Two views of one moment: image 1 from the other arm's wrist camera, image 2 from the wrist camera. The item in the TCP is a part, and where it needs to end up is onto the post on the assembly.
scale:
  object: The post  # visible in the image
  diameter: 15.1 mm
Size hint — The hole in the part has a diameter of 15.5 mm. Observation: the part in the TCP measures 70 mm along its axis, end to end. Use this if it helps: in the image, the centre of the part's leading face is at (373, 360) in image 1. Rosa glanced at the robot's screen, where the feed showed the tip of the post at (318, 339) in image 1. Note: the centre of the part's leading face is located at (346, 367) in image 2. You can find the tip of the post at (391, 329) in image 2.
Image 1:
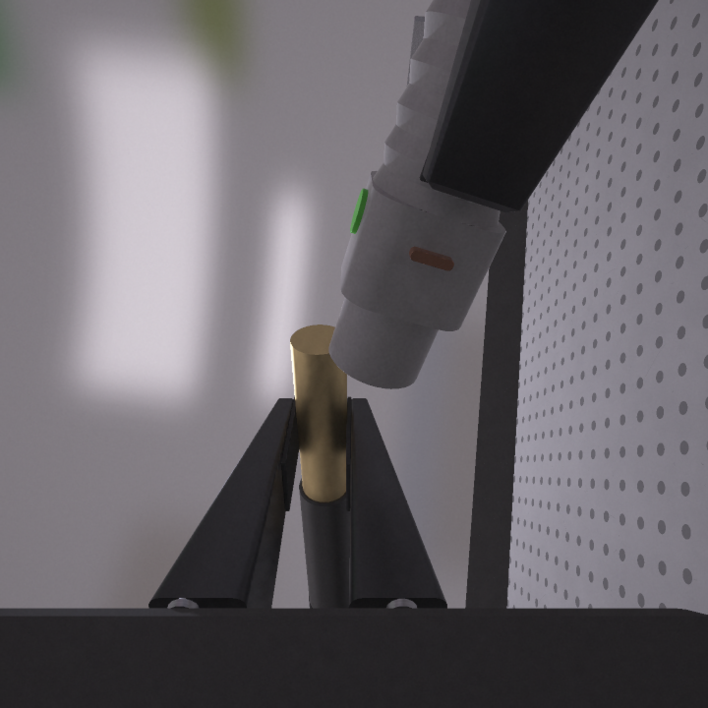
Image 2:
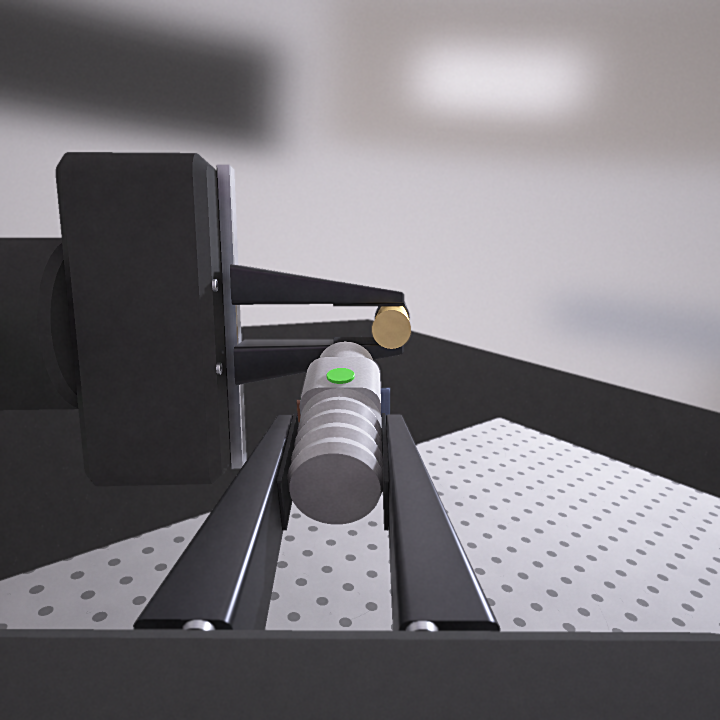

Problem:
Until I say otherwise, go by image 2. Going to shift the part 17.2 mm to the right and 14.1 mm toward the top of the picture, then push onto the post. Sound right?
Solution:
No. Swing the part's rear end 3 degrees to the left and 17 degrees toward the top of the picture, pivoting on its leading end. Then make that move, and push it straight on.
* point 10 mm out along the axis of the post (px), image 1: (316, 306)
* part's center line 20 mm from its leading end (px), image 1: (402, 285)
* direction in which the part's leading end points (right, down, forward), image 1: [-0.29, 0.82, 0.50]
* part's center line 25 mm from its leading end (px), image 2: (343, 400)
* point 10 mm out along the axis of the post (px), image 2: (391, 332)
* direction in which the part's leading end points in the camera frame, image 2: [0.02, -0.45, 0.89]
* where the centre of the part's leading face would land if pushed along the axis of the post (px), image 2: (347, 364)
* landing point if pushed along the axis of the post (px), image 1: (372, 377)
